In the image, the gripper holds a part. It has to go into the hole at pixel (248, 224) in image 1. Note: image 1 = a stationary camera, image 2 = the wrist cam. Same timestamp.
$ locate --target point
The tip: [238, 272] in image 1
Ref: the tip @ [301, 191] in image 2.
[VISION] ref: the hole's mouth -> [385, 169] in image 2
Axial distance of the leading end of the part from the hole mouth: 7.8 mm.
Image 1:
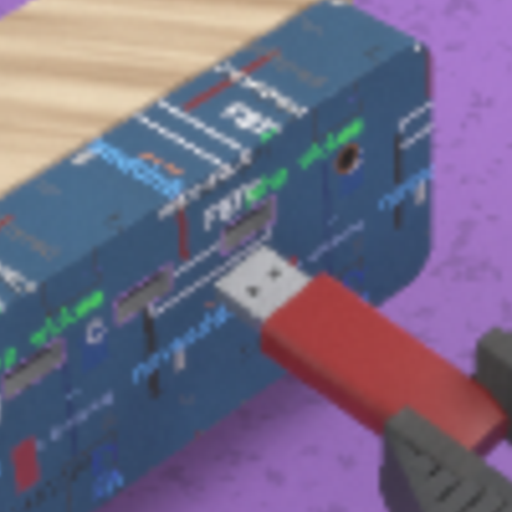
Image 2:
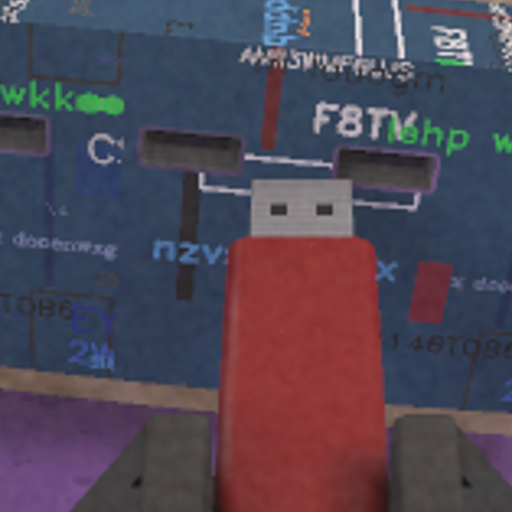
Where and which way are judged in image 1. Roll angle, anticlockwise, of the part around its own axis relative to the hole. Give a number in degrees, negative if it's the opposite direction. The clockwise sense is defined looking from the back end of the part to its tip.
6

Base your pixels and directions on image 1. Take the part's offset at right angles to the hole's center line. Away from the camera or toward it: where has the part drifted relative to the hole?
Toward it

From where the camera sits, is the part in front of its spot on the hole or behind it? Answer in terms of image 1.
in front

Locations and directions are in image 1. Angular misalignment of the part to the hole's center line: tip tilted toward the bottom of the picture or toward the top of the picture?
up

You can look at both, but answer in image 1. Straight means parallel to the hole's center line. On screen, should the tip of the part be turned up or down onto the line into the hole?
down

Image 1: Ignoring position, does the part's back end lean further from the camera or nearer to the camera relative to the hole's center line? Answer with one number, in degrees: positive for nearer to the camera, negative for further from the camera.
-9

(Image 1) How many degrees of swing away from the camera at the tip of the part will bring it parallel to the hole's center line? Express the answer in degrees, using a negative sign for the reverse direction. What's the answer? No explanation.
9
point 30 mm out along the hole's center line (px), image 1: [379, 300]
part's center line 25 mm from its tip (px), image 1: [350, 353]
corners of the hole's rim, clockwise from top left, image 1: [222, 230], [273, 196], [274, 218], [223, 252]
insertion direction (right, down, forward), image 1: [-0.80, -0.46, 0.39]
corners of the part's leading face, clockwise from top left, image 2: [251, 177], [351, 177], [350, 205], [252, 205]
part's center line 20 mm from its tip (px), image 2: [301, 312]
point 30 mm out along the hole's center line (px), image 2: [397, 312]
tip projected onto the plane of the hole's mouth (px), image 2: [302, 159]
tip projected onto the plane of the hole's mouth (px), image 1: [204, 252]

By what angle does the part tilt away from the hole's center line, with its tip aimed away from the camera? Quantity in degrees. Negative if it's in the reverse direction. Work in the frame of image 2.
-10

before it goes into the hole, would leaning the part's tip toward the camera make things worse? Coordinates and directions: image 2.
yes
